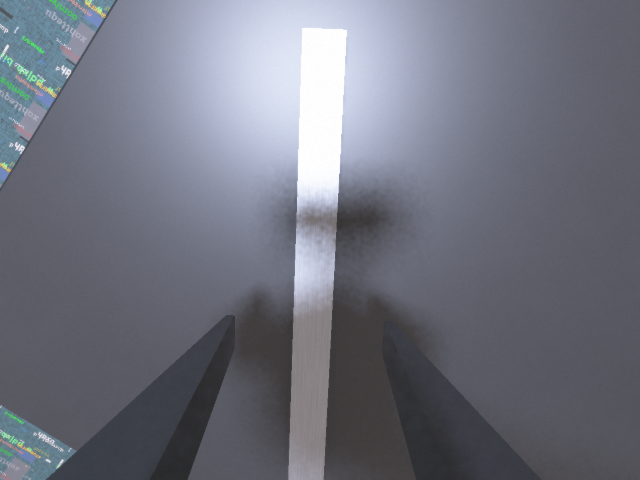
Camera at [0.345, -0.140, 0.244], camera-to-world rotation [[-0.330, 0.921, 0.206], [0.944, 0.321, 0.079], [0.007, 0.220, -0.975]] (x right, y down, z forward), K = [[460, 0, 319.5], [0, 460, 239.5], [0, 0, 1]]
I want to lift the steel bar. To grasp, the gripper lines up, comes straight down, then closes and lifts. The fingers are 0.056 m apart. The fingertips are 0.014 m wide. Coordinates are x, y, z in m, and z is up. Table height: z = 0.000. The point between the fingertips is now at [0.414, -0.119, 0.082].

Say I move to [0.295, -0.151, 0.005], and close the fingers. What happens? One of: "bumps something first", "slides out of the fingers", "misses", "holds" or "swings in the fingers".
swings in the fingers

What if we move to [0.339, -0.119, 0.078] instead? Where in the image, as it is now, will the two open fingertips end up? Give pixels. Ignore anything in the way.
[299, 138] and [456, 145]

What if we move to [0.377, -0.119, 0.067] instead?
[269, 231] and [411, 236]

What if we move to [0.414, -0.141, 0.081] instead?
[179, 311] and [328, 317]

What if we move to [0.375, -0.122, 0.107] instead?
[250, 250] and [432, 257]

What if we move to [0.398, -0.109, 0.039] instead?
[281, 268] and [402, 272]

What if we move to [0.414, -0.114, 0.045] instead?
[259, 300] and [381, 305]

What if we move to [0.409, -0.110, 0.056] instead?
[269, 301] and [398, 306]
